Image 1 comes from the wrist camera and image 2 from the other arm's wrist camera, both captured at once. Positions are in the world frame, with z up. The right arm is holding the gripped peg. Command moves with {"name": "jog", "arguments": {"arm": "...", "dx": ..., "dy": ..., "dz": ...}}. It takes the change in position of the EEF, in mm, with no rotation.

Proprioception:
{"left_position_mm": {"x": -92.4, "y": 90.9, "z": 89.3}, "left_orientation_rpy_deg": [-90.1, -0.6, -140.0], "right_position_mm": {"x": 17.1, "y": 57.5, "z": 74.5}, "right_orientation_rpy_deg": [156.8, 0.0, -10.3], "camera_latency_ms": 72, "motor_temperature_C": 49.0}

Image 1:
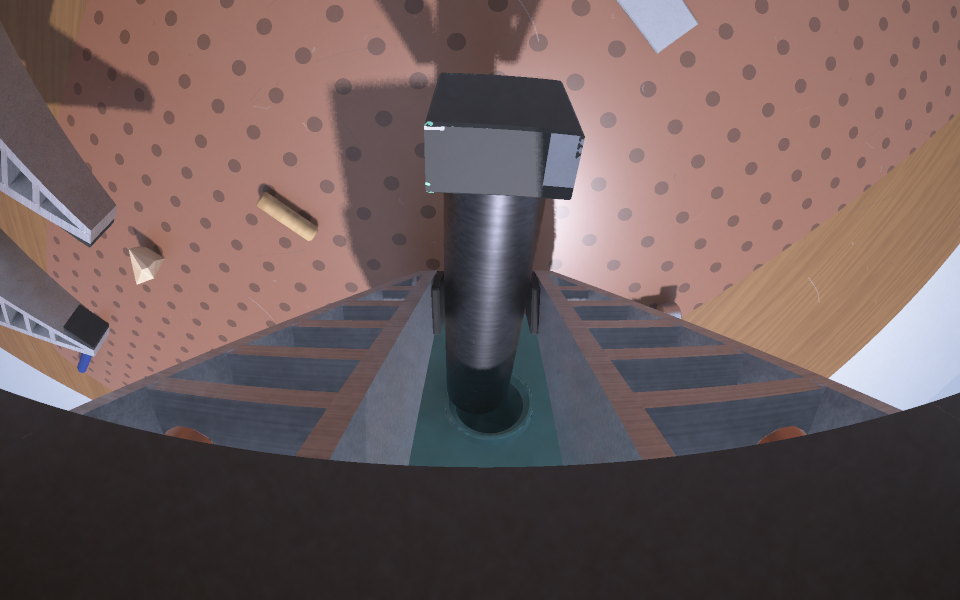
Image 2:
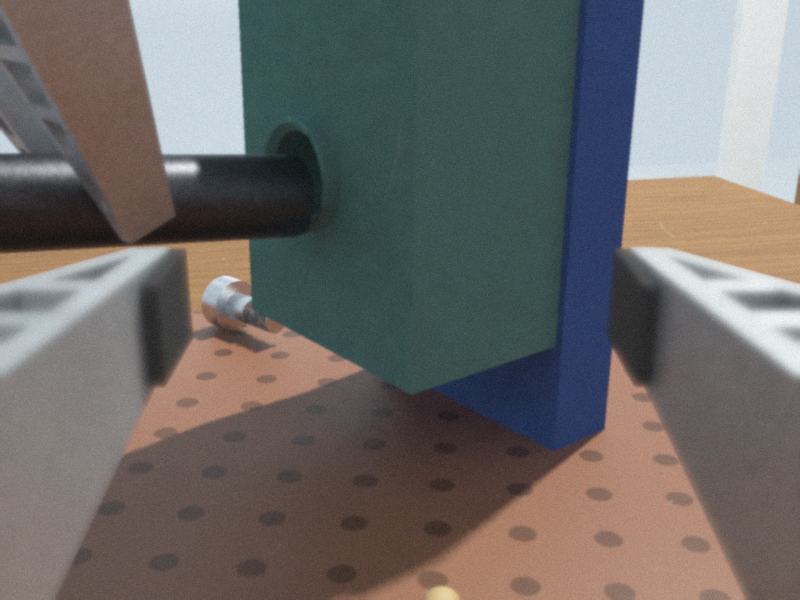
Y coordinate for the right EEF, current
57.5 mm
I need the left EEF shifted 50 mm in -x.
{"name": "jog", "arguments": {"arm": "left", "dx": -50.0, "dy": 0.0, "dz": 0.0}}
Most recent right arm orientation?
[156.8, 0.0, -10.3]
